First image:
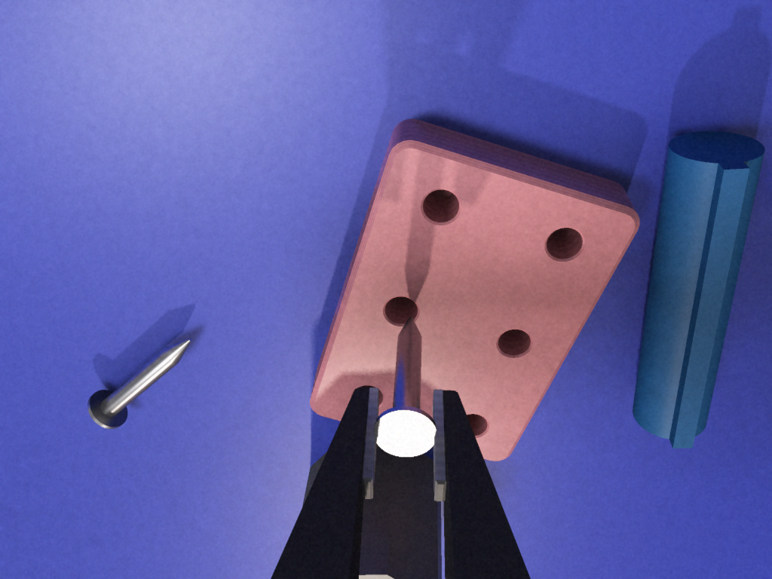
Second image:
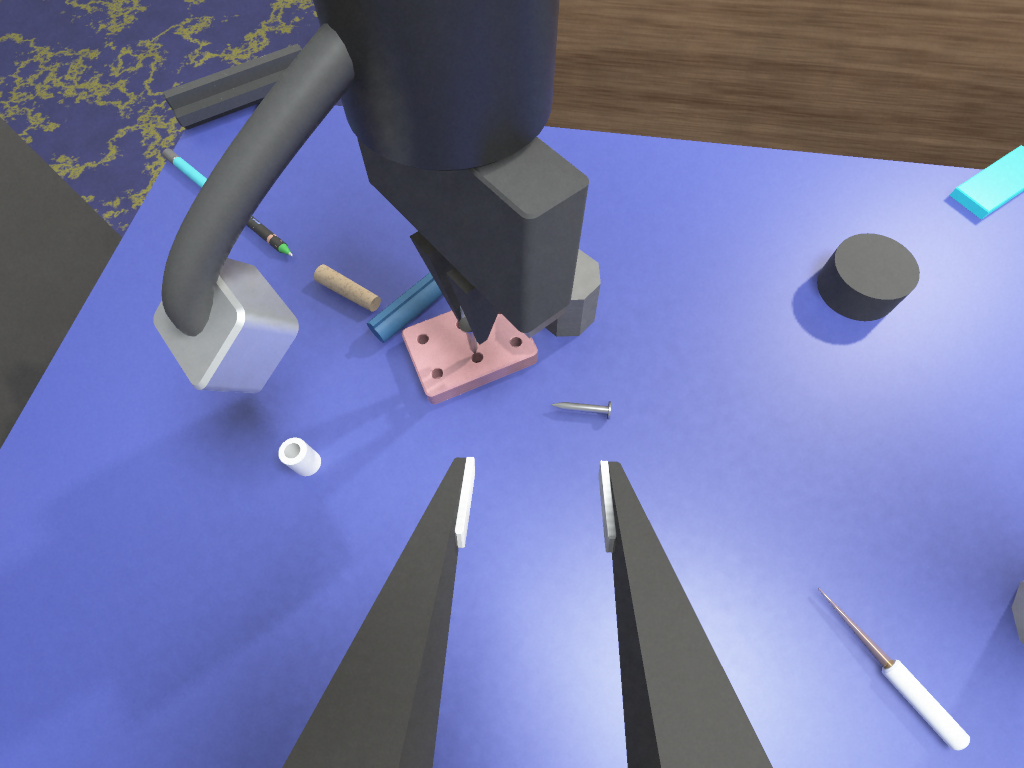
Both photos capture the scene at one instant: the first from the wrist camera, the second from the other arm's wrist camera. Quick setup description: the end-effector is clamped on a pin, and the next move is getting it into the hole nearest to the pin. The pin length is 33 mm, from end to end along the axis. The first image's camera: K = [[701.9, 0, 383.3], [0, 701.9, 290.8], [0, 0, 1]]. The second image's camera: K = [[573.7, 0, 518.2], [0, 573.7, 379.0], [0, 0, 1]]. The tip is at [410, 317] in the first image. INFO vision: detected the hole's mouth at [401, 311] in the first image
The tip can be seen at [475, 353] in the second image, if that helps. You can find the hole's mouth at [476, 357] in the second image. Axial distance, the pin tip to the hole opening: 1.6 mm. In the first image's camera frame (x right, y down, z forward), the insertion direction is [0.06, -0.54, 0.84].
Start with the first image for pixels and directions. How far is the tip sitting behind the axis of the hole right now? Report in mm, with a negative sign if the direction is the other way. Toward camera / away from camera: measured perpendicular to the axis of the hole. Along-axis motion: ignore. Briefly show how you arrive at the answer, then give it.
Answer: The first image: tip at [410, 317], hole at [401, 311]
The second image: tip at [475, 353], hole at [476, 357]
Let g be the gap along the axis, d the offset away from the first image's camera, and s the offset to the right in the first image
s ≈ 2.0 mm
In the first image it looks 1.1 mm out along the axis: 0.56 g + 0.83 d - 0.01 s = 1.1
In the second image it looks -0.6 mm across the axis (right is positive): 0.9 d - 0.44 s = -0.6
Solving: g = 1.5 mm, d = 0.3 mm
So: +0.3
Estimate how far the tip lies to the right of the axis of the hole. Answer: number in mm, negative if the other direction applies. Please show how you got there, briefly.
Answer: Tip at [410, 317], hole at [401, 311]
Gap along the axis ≈ 1.6 mm
Pushed straight in, it lands at [411, 313]
Its miss has a component of 10.0 px to the right
Scale that way ≈ 4.92 px/mm
Offset = 10.0 / 4.92 = 2.0 mm
So: +2.0
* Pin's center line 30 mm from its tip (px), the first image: [405, 420]
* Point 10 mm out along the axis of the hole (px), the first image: [399, 340]
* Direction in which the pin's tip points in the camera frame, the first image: [0.06, -0.54, 0.84]
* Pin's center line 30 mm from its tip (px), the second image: [469, 326]
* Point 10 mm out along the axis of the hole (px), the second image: [475, 349]
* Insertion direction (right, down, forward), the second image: [0.03, 0.42, 0.90]
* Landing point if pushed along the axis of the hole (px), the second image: [475, 354]
